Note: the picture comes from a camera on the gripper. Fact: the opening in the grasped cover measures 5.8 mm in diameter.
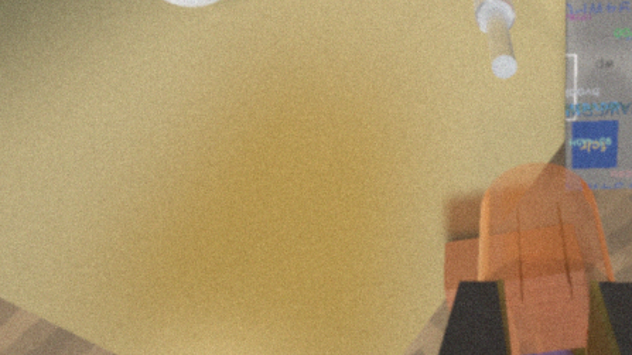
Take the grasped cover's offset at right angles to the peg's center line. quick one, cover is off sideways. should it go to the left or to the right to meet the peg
to the left
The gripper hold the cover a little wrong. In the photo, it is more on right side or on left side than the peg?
Right side
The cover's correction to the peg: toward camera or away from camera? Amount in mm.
Away from camera, 4 mm.
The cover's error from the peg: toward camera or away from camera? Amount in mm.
Toward camera, 4 mm.
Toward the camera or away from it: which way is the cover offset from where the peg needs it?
Toward
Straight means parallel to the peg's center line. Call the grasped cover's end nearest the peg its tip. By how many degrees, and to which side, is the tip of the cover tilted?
2.9° to the right
